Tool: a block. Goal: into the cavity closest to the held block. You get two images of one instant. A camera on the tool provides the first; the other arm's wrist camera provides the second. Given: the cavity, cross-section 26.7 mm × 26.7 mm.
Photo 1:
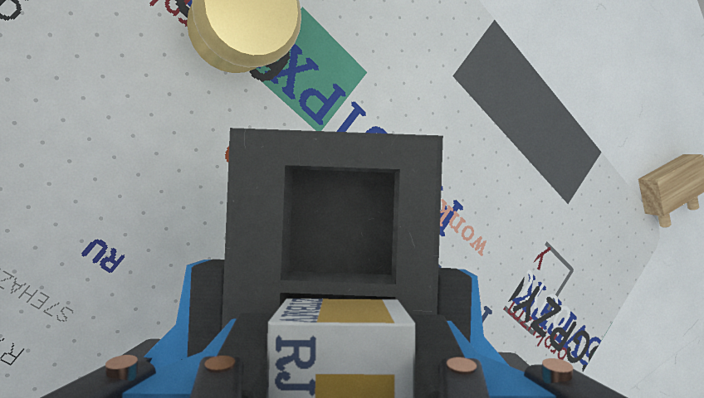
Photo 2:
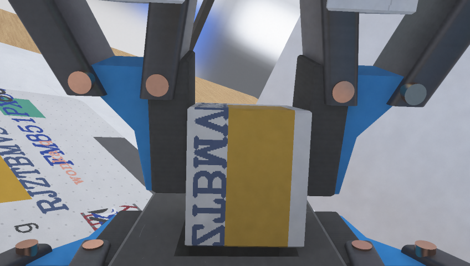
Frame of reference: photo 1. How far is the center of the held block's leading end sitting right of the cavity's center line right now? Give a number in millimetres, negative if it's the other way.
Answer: 1

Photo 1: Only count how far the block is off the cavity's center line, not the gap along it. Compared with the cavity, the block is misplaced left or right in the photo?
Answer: Right

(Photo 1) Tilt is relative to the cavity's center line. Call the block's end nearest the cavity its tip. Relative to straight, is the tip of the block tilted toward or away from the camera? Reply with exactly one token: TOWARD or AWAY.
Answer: AWAY

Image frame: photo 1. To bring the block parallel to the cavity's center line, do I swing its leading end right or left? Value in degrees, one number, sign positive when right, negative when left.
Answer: 1

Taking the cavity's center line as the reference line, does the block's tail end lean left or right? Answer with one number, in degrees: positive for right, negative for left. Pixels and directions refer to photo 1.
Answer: 1

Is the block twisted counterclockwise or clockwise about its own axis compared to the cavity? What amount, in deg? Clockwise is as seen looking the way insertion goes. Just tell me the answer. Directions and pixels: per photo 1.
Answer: 1 degree counterclockwise

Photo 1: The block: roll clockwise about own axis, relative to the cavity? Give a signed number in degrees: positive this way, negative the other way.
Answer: -1
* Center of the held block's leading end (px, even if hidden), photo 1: (341, 355)
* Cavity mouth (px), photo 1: (335, 352)
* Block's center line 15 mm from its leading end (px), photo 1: (341, 374)
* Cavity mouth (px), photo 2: (235, 227)
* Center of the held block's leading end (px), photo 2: (241, 224)
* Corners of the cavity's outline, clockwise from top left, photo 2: (188, 206), (280, 207), (299, 256), (173, 256)
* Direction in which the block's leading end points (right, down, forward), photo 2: [-0.03, 0.99, 0.11]
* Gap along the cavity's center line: 1 mm
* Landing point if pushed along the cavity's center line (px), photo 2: (241, 228)
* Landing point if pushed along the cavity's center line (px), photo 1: (341, 353)

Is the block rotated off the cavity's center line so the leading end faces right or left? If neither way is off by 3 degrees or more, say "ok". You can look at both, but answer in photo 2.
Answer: ok

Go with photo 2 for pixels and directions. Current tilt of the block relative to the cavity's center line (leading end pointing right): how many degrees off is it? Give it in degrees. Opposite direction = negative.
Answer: -1
